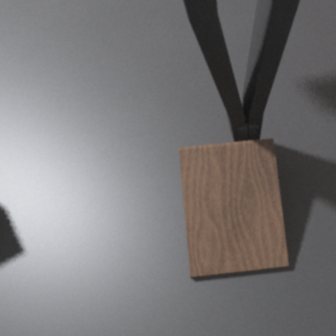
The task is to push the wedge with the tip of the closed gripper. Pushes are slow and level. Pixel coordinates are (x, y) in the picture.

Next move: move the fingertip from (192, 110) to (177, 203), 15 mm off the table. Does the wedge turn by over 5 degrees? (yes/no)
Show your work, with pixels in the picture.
In the picture, it goes mostly down.
The center of mass is at (231, 196). Projected to the push's height, it's at (231, 191).
The push's line passes left of the center of mass.
Pushing down, left of the center of mass, turns it counterclockwise.
Answer: yes
